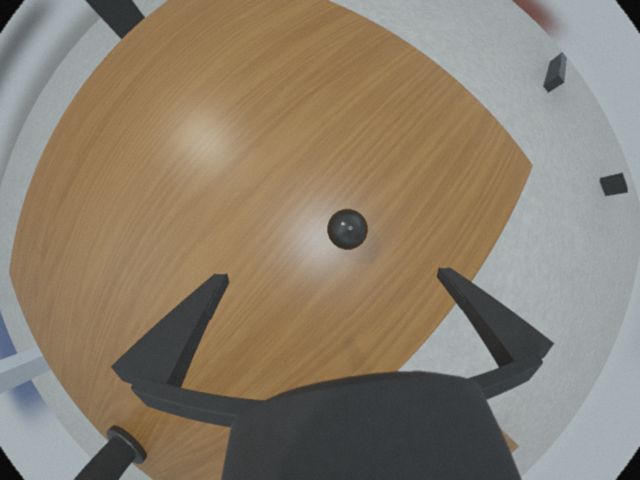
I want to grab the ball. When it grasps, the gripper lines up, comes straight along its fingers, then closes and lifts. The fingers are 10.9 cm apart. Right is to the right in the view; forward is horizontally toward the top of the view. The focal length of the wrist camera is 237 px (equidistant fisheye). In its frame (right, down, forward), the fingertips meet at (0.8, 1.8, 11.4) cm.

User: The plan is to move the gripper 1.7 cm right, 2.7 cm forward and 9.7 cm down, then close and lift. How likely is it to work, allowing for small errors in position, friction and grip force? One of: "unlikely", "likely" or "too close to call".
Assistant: likely
